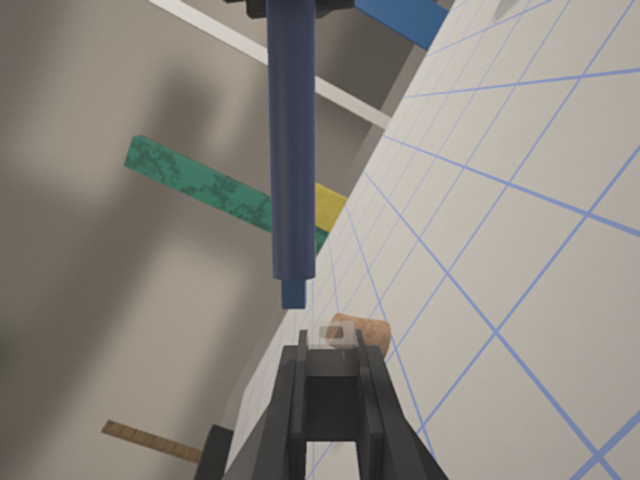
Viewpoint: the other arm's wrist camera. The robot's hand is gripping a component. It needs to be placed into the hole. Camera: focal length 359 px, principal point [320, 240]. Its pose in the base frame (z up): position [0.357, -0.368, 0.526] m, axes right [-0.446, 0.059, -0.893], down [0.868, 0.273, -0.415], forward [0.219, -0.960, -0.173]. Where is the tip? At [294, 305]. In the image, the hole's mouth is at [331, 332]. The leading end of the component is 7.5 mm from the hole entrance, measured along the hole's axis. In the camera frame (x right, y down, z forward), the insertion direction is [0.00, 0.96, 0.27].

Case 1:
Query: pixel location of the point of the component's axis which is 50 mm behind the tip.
[290, 27]
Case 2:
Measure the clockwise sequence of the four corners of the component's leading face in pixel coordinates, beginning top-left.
[284, 301], [307, 301], [305, 309], [281, 309]
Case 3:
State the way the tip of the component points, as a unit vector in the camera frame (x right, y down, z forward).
[0.00, 0.98, 0.17]
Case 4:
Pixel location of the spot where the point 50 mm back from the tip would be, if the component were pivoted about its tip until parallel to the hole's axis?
[288, 15]
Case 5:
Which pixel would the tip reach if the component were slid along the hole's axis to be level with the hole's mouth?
[295, 339]
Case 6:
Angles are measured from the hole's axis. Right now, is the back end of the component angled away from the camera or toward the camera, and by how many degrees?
Away from the camera, 6 degrees
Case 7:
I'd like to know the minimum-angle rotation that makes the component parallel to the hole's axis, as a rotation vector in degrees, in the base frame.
[-3, 0, -5]
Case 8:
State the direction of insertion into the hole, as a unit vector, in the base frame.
[0.89, 0.00, -0.45]
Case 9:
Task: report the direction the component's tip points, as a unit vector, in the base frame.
[0.89, 0.10, -0.44]
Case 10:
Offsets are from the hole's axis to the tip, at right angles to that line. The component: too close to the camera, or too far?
Too close
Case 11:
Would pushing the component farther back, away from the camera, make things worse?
No
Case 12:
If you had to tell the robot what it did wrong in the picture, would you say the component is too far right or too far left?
I'd say it's too far left.
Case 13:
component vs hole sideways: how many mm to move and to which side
7.4 mm, right
